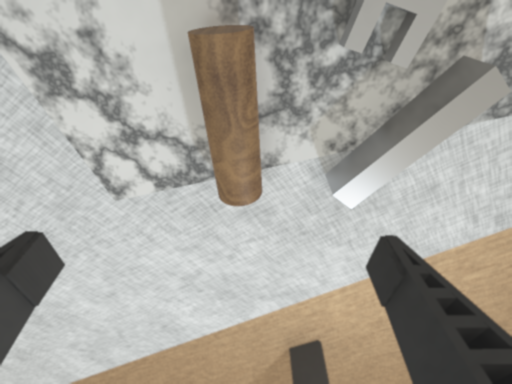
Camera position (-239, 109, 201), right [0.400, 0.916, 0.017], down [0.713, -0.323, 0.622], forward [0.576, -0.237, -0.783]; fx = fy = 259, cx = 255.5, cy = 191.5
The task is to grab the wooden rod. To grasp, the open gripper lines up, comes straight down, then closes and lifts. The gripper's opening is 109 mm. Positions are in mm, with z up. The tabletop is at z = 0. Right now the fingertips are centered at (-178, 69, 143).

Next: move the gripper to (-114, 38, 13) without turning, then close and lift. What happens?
It's held firmly, and lifts cleanly.
